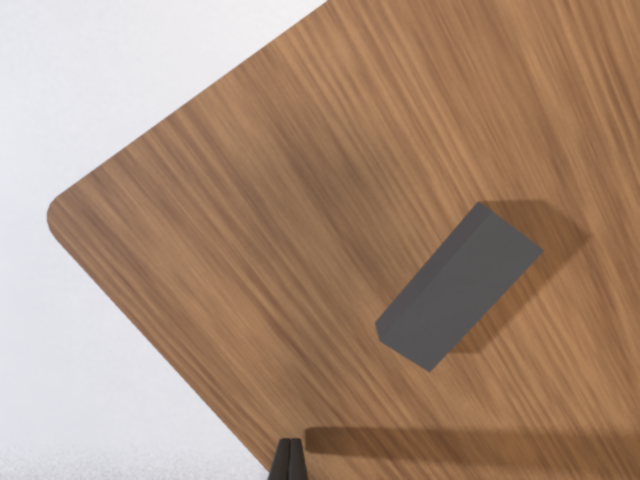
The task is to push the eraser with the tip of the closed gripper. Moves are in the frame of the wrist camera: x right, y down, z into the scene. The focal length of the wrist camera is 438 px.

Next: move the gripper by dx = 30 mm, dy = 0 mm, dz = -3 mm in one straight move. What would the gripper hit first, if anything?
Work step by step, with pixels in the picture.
Path of the gripper's tip: [291, 448] to [379, 454]
Height above the table: 5 mm to 8 mm
Nothing is in the way.
Answer: Nothing
